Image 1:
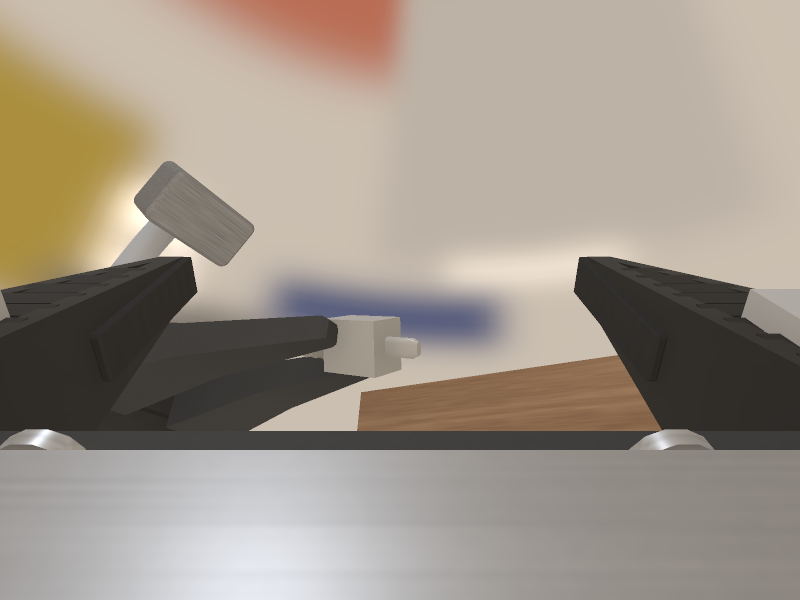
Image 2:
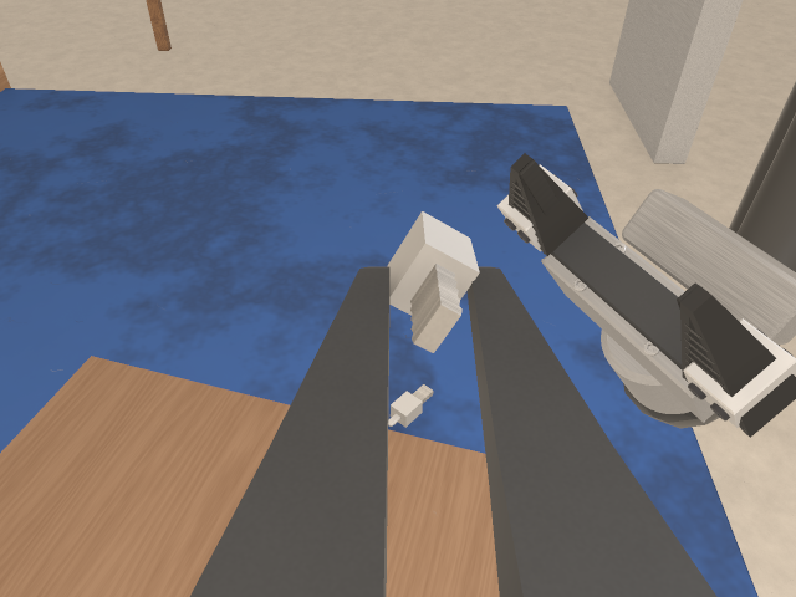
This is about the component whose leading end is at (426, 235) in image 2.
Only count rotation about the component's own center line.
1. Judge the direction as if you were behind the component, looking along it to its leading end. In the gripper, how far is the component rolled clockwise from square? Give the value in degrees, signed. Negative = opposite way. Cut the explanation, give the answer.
+30
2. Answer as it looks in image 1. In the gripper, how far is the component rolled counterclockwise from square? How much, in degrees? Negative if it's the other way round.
+30
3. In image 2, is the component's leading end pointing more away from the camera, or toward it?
Away
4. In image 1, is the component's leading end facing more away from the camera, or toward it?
Toward
